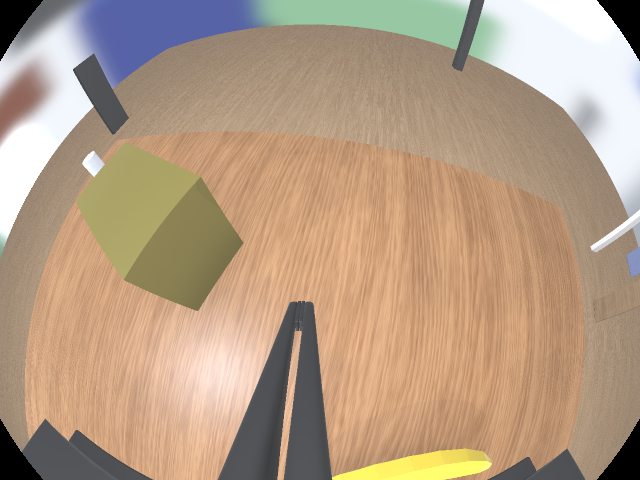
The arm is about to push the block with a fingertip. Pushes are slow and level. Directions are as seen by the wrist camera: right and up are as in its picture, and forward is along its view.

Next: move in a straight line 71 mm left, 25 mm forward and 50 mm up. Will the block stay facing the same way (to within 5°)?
No.
